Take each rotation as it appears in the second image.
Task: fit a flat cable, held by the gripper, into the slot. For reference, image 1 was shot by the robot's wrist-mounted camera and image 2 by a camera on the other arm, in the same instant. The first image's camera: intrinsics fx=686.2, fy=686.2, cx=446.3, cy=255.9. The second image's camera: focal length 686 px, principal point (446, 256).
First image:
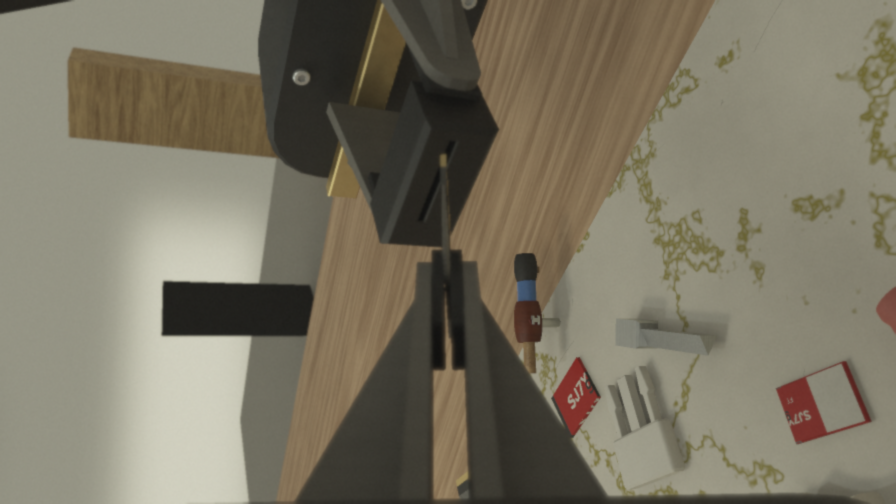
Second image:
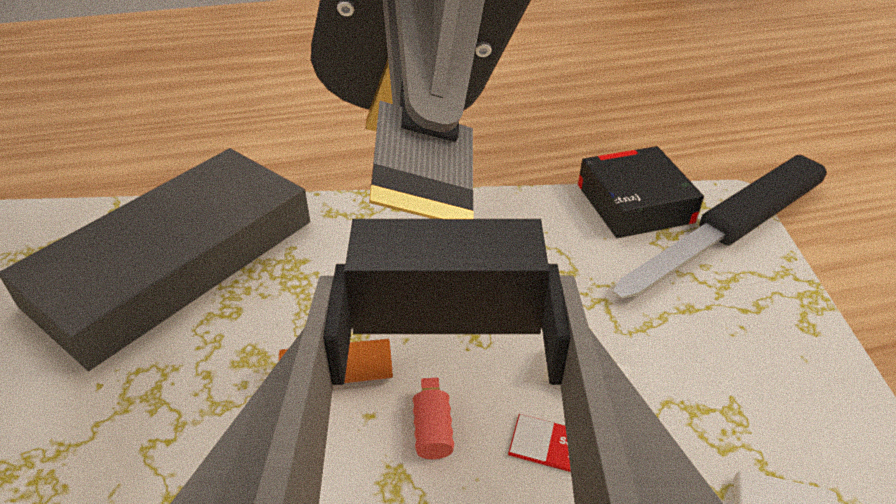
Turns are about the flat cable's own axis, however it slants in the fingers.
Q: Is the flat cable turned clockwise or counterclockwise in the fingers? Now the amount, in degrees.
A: 2.0° clockwise
